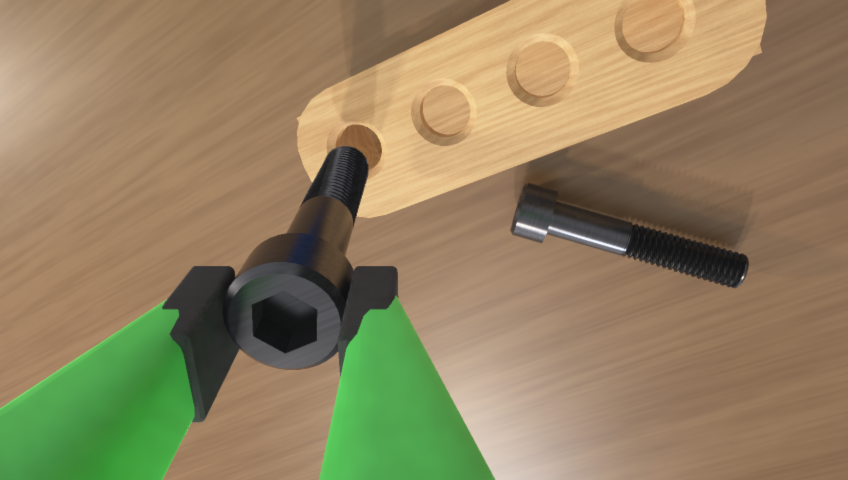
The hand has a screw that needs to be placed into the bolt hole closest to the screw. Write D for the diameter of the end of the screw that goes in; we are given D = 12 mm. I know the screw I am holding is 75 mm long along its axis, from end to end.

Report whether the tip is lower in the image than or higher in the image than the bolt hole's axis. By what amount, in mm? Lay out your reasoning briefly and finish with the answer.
Tip at [347, 166], bolt hole at [356, 150]
Gap along the axis ≈ 8.3 mm
Pushed straight in, it lands at [357, 158]
Its miss has a component of 8.6 px toward the bottom of the picture
Scale that way ≈ 3.58 px/mm
Offset = 8.6 / 3.58 = 2.4 mm
Final answer: 2.4 mm lower

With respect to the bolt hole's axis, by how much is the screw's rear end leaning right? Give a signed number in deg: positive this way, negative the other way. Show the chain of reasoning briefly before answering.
Tip at [347, 166]
50 mm back along its center line: [314, 249]
If it were straight, that would be at [255, 238]
The difference has a component of 55.3 px right
At about 5.06 px/mm, that's 55.3 / 5.06 = 10.9 mm
Its rear end leans asin(10.9 / 50) = 13° that way, so its tip points left
Final answer: 13

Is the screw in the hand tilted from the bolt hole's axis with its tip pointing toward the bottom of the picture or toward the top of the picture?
Up
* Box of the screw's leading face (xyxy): [325, 145, 368, 187]
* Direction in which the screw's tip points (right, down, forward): [0.00, -0.42, 0.91]
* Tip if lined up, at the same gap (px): [346, 157]
